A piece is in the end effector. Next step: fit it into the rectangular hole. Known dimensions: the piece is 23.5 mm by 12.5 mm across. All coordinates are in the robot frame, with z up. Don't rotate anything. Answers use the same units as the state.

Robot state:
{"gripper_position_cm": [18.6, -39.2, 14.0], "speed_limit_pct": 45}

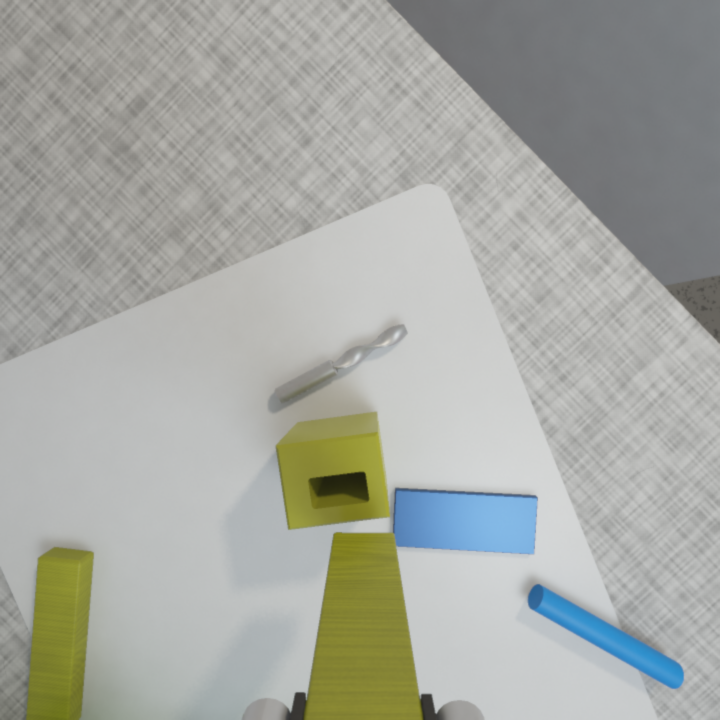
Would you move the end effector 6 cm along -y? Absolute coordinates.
[18.6, -45.2, 14.0]
